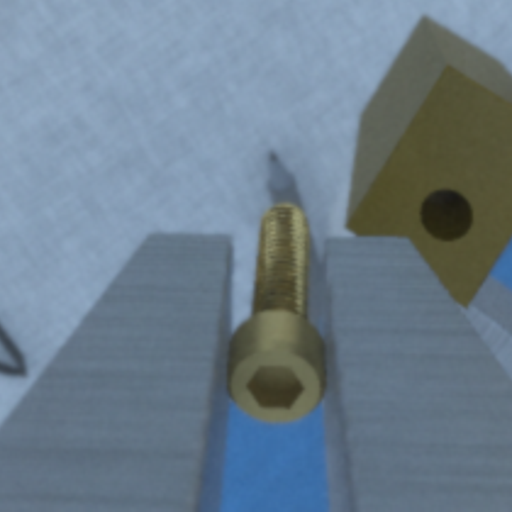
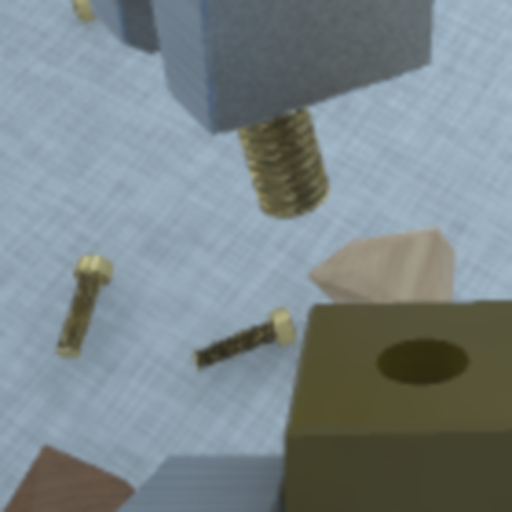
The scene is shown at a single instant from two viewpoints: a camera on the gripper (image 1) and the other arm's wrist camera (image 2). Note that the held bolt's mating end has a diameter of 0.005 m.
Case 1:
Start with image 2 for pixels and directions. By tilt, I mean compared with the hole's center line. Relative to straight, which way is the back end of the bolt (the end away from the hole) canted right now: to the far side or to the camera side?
Camera side
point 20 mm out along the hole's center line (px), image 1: (465,303)
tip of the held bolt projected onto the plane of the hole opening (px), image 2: (298,264)
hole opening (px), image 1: (446,215)
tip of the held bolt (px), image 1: (284,224)
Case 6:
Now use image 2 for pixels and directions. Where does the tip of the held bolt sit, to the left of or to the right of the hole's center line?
left
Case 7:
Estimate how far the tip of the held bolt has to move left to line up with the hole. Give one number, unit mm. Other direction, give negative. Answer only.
-7.5
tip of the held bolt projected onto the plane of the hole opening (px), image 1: (290,208)
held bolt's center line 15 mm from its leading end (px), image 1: (278,335)
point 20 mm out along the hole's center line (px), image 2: (417,20)
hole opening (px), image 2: (422,361)
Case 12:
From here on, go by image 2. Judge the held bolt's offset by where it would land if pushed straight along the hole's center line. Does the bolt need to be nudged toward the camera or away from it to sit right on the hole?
Toward it
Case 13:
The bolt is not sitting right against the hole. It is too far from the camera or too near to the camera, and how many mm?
Too far from the camera, by 14.2 mm.
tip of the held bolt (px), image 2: (295,199)
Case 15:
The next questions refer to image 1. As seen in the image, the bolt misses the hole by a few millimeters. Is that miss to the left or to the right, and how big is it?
To the left, 16.1 mm
